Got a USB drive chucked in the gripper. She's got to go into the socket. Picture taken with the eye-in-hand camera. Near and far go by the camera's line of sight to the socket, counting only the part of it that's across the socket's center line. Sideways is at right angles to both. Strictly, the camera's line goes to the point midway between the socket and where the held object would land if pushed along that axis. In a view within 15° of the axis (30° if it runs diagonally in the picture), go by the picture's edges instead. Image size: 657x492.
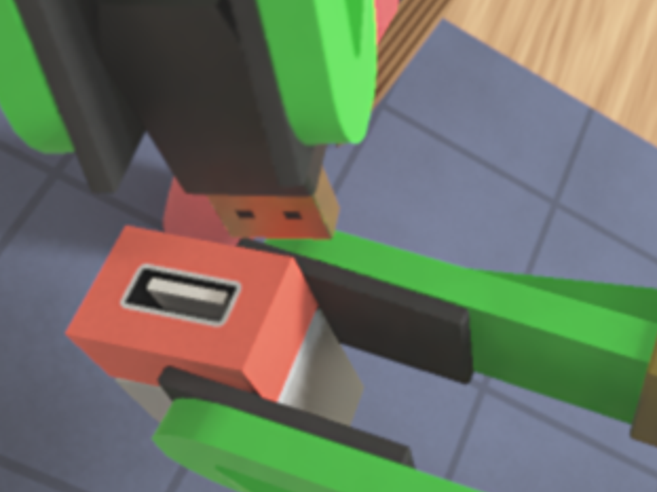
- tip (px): (286, 222)
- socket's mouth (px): (181, 294)
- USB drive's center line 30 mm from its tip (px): (207, 64)
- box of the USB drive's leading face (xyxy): [230, 204, 340, 240]
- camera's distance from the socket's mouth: 13.6 cm
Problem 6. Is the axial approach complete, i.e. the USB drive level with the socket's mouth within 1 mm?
no
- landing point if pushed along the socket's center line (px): (297, 244)
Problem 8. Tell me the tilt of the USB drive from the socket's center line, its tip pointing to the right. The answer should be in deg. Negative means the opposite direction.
-1
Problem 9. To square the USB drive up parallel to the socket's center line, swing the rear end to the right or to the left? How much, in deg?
left, 1°
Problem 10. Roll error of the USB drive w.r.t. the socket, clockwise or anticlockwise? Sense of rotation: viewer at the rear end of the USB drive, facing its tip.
anticlockwise
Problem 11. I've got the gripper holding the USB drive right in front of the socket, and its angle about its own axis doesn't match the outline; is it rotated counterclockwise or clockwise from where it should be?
It's rotated 10° counterclockwise from where it should be.
